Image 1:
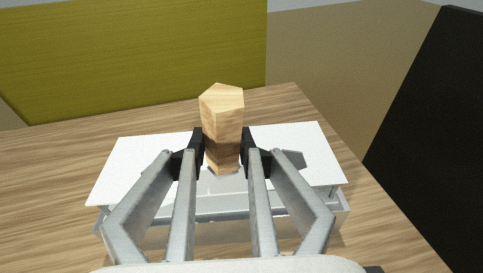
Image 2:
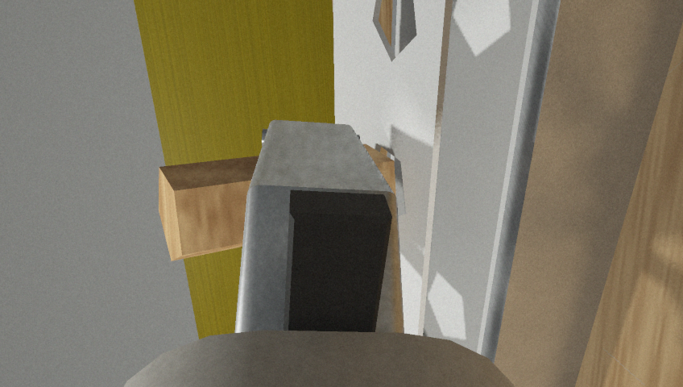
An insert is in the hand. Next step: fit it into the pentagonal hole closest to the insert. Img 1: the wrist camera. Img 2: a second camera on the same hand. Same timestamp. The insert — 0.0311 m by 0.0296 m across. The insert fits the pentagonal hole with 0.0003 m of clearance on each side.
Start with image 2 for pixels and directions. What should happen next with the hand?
Tilt the insert's tail end 10 deg away from the viewer, pivoting on its tip. Move the insert 1.0 mm toward the bottom of the picture and 1.7 mm toward the viewer. Then guide it straight in.
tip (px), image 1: [223, 161]
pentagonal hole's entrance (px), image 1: [223, 165]
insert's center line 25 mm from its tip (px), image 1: [223, 145]
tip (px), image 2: [375, 183]
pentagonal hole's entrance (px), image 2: [387, 183]
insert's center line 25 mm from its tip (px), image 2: [319, 192]
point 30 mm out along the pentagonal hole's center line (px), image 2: [314, 198]
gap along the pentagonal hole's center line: 4.1 mm
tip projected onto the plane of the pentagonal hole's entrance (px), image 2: [384, 181]
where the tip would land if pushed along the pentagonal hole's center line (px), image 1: [223, 164]
